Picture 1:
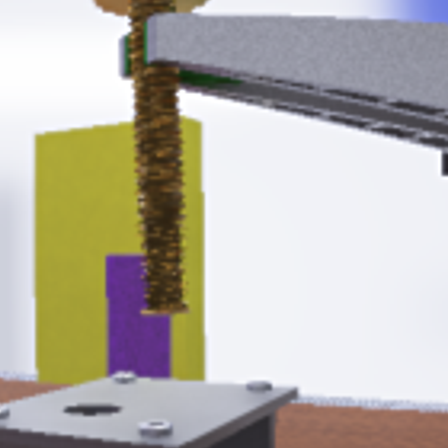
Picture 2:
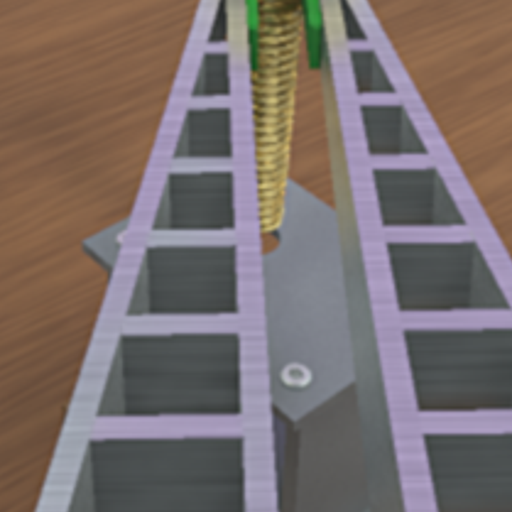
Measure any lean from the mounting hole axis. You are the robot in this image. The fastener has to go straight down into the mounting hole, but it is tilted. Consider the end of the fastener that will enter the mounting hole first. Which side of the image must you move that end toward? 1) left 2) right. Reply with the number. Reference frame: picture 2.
2

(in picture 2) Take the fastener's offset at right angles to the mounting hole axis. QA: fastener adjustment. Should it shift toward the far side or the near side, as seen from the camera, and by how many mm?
Far side, 11.9 mm

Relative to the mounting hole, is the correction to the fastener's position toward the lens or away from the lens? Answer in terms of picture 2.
Away from the lens

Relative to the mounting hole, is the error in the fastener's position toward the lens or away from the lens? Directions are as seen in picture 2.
Toward the lens
